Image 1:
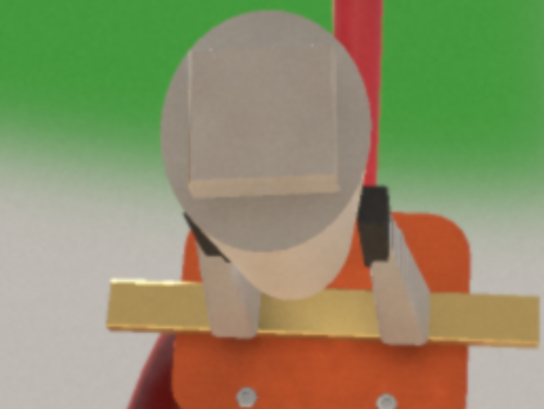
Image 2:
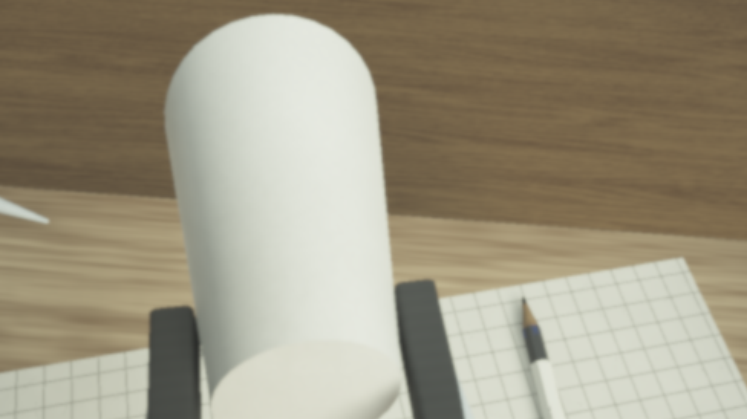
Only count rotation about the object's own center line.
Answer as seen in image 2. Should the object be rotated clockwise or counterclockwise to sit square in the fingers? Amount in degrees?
5° counterclockwise
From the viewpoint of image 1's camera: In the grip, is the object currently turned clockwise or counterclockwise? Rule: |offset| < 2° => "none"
Counterclockwise
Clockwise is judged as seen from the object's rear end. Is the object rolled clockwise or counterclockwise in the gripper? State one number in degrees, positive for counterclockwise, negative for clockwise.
-5
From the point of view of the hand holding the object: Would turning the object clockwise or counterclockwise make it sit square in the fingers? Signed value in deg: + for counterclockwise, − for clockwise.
5
